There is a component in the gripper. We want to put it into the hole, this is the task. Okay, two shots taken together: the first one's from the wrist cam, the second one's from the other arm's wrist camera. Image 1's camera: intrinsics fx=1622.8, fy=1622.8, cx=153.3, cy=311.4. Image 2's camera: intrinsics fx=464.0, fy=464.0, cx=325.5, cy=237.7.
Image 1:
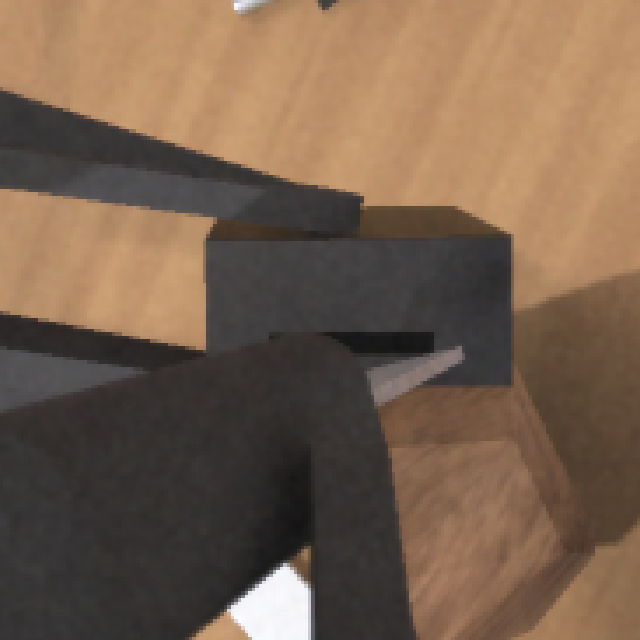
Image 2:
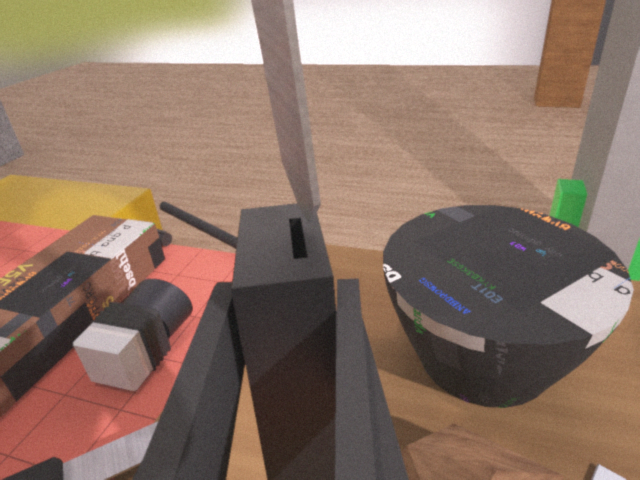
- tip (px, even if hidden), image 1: [398, 366]
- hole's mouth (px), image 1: [351, 344]
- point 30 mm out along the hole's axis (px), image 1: [367, 389]
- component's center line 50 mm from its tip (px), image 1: [279, 420]
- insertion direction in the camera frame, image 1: [0.07, -0.12, 0.99]
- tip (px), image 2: [305, 214]
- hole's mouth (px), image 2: [297, 236]
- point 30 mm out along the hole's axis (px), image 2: [279, 70]
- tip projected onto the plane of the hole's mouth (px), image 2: [306, 224]
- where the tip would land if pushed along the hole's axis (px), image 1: [397, 362]
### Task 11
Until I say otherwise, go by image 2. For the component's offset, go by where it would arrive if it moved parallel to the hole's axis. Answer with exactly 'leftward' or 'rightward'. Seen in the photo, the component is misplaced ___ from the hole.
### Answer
rightward
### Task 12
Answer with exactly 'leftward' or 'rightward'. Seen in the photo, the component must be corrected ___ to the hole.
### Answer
leftward
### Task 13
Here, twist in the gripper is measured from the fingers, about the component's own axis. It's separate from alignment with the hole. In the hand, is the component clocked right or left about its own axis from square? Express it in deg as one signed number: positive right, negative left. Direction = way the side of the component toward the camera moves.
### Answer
15
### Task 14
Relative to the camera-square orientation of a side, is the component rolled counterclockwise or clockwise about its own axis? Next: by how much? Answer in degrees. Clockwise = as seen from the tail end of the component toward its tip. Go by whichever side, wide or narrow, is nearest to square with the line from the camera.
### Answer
counterclockwise, 16 degrees
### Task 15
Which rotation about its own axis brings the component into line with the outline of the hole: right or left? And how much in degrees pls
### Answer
left, 16 degrees
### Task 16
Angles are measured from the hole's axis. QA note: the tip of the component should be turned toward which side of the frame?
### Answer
Left
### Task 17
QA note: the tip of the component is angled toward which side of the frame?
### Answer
Right
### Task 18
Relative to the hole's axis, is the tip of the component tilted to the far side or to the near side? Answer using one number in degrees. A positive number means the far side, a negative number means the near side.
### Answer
15
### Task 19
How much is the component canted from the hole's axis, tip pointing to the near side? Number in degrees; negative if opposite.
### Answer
-15
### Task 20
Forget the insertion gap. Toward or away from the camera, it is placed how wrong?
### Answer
Too far away from the camera
